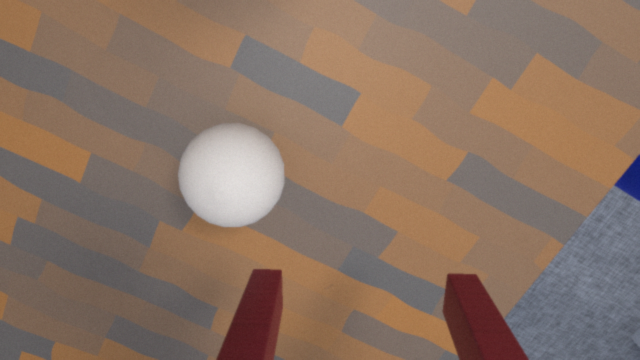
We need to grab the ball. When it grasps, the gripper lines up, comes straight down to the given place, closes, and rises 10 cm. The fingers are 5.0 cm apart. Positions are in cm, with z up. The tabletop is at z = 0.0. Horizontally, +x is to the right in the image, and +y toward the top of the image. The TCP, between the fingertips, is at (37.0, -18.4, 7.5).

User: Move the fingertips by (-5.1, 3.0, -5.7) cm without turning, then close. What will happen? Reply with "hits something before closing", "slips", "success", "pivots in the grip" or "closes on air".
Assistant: success
